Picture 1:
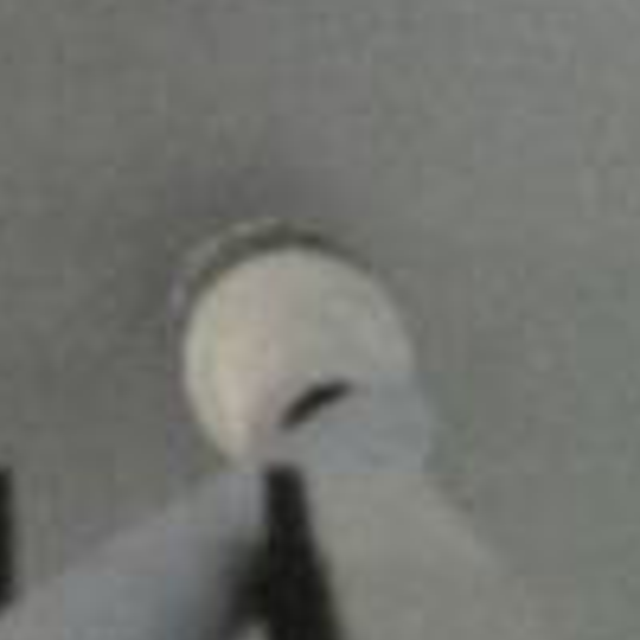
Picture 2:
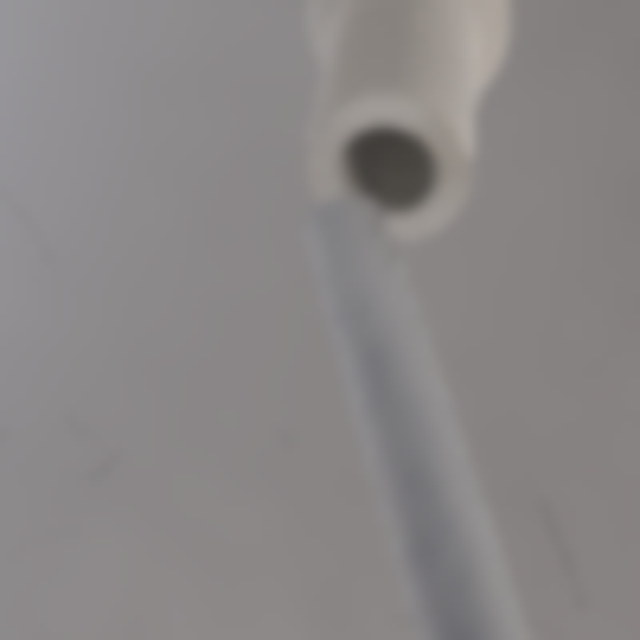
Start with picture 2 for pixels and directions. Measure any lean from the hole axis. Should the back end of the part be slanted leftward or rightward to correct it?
It should be slanted leftward.
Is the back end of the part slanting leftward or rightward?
It slants rightward.
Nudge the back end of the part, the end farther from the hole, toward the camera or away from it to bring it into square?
Toward the camera
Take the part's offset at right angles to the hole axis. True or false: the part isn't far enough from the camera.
False
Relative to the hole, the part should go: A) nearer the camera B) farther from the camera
A
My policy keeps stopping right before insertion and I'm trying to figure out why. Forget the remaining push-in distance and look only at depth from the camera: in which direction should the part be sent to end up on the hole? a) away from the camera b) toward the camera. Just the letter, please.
b
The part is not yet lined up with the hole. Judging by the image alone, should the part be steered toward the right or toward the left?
Toward the right
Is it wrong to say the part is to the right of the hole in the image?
Yes
